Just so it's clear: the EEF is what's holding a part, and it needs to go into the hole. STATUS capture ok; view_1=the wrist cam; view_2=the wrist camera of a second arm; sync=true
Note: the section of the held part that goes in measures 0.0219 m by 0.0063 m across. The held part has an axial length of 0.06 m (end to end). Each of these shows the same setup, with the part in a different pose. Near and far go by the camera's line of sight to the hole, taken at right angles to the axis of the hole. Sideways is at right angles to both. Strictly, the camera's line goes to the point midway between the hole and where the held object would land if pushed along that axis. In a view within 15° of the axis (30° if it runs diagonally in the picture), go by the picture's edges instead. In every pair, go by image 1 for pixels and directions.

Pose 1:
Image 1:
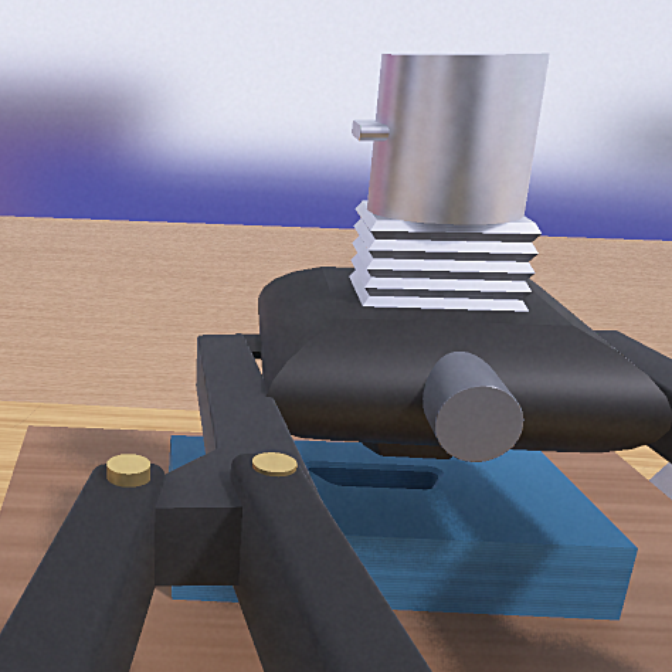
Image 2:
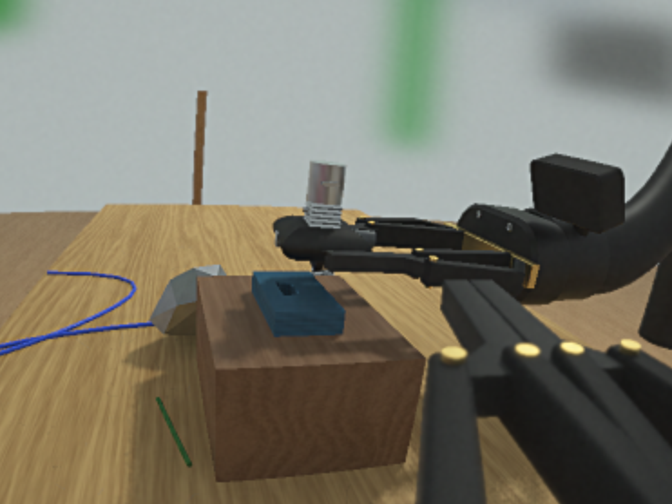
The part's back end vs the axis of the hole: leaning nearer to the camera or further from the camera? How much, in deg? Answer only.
2° nearer

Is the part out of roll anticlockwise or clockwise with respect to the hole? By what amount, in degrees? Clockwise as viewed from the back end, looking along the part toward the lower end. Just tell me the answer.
5° clockwise

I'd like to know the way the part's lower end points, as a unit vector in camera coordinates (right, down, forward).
[0.01, 0.94, 0.35]

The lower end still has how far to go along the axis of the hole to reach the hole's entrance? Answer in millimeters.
12.1 mm

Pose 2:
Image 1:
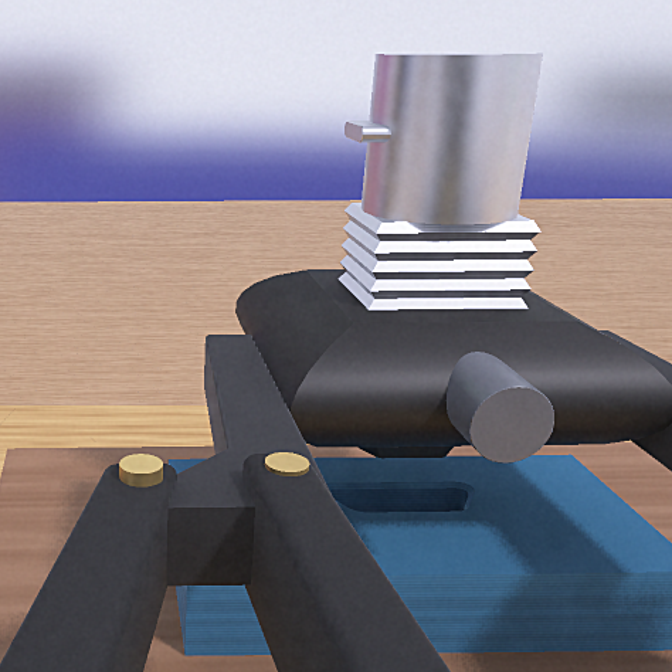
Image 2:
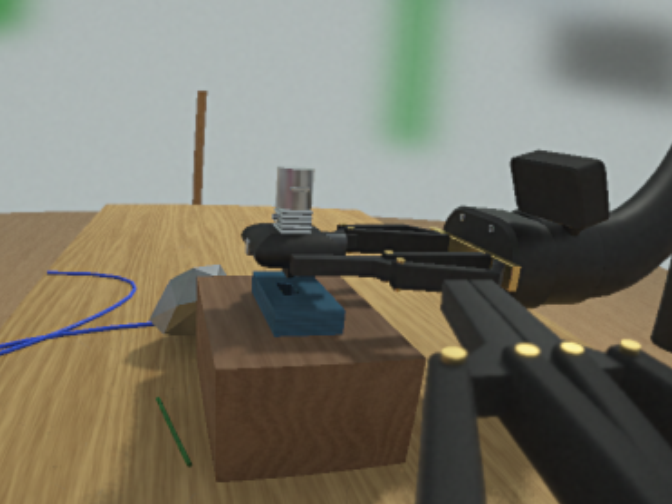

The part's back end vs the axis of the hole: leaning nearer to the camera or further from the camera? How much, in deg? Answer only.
0°

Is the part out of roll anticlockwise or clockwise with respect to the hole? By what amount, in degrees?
0°

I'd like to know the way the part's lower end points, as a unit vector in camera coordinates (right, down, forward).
[0.01, 0.94, 0.35]

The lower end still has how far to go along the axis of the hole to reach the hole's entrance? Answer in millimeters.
8.1 mm

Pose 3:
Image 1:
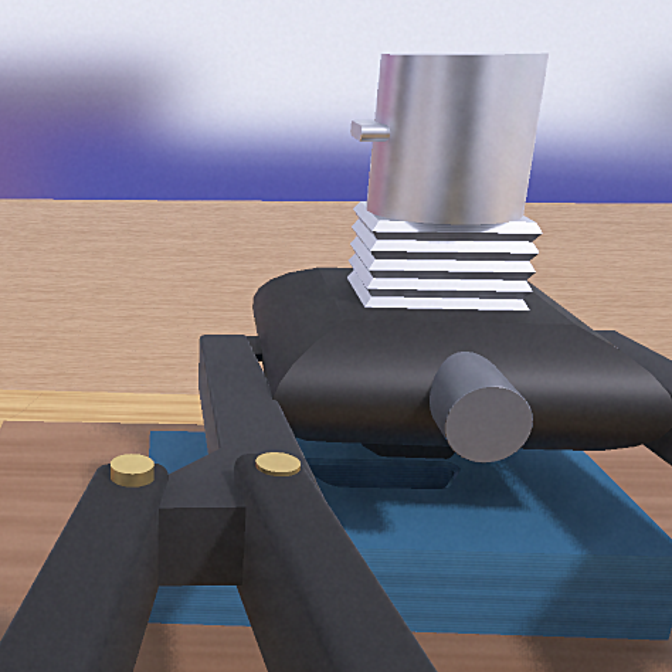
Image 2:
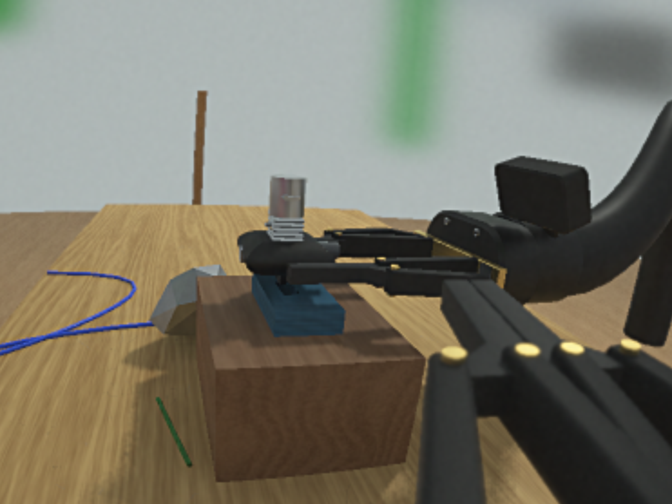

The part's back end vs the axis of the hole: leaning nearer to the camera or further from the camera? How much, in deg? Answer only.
0°

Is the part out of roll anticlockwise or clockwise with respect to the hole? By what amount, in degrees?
2° clockwise

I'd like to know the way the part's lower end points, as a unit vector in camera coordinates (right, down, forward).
[0.01, 0.94, 0.35]

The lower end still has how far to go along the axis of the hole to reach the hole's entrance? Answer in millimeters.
2.6 mm
